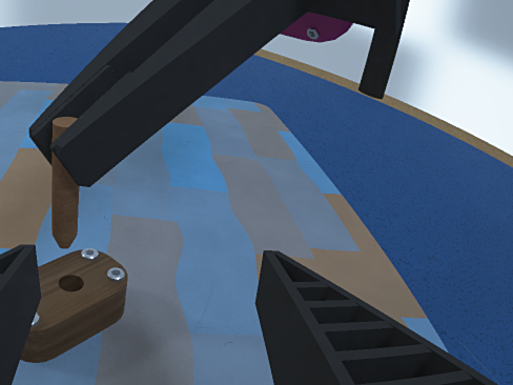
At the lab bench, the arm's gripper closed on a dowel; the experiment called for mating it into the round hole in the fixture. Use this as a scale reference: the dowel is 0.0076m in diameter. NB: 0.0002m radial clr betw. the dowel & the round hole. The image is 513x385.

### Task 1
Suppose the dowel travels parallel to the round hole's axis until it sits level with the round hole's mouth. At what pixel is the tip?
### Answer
[64, 273]

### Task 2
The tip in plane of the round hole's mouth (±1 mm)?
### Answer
No

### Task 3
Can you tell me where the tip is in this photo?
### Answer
[64, 245]

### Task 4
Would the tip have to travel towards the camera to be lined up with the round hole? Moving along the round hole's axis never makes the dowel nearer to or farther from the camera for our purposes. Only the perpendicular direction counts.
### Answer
Yes

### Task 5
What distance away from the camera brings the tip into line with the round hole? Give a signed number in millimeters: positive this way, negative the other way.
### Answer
-4.7

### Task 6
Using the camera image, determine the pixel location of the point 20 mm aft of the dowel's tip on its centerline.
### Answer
[65, 186]

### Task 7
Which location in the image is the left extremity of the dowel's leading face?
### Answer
[58, 245]

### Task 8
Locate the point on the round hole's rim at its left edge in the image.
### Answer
[58, 283]

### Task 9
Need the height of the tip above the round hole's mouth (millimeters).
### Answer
10.8

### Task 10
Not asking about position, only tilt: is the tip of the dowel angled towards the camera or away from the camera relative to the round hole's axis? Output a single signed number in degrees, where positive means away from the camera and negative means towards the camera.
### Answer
+1

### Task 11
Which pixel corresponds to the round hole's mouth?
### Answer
[71, 283]

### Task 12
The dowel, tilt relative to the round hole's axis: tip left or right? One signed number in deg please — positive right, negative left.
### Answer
-1
